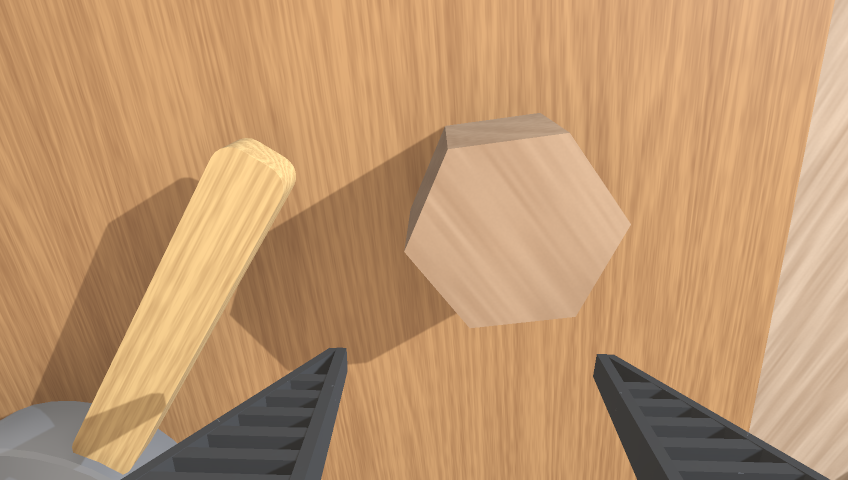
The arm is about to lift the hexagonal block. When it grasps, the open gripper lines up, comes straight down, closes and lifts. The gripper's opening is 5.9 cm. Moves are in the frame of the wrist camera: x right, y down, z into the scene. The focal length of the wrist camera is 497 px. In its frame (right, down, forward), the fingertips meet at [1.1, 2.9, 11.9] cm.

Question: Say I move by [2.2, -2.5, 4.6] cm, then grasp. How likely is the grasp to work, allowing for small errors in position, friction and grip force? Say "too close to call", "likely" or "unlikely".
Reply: unlikely
